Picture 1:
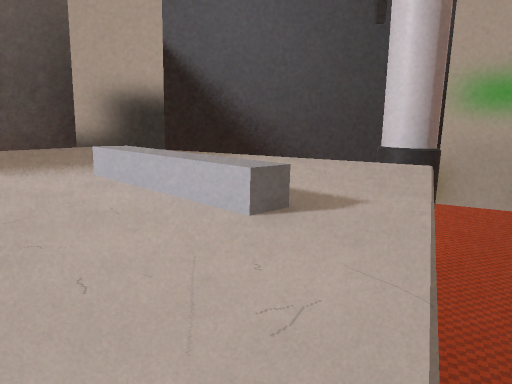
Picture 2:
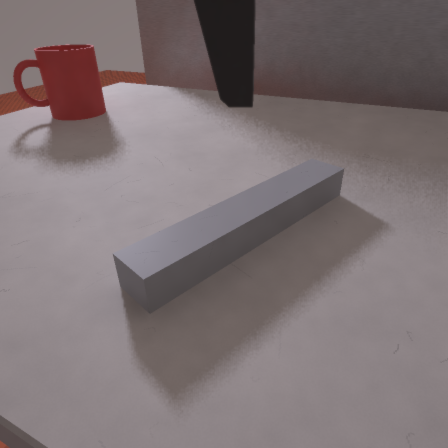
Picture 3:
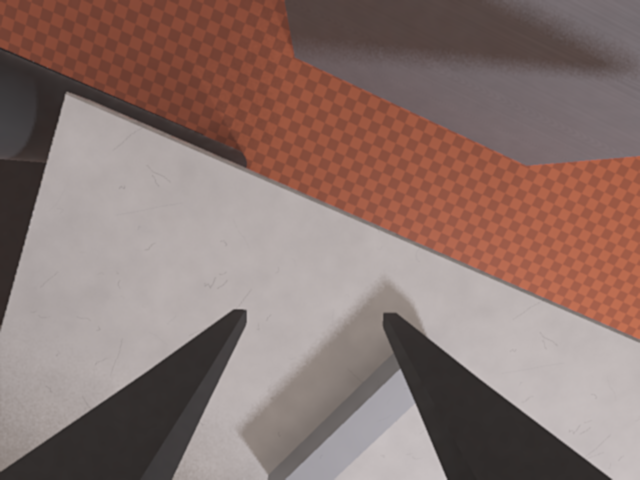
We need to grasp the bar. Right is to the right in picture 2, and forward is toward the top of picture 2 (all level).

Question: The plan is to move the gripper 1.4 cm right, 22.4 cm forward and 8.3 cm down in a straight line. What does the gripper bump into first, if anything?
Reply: Nothing
